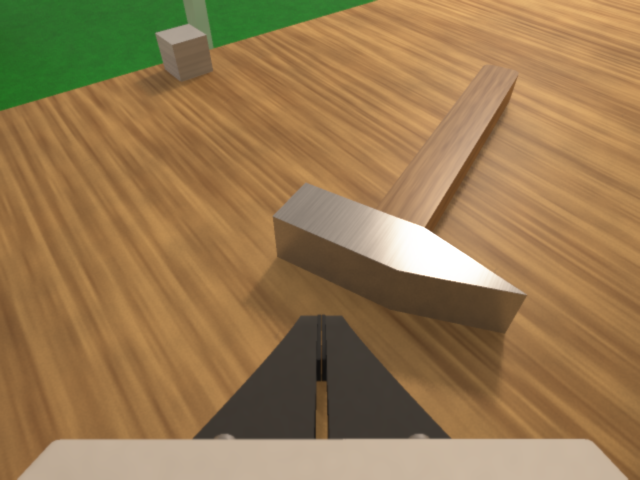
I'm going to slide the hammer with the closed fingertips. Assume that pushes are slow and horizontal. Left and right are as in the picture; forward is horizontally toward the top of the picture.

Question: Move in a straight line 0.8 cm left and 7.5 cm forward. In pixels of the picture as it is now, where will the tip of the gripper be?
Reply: (305, 196)

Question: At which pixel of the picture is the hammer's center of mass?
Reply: (382, 239)

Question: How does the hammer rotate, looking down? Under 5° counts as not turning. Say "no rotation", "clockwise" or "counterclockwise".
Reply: clockwise
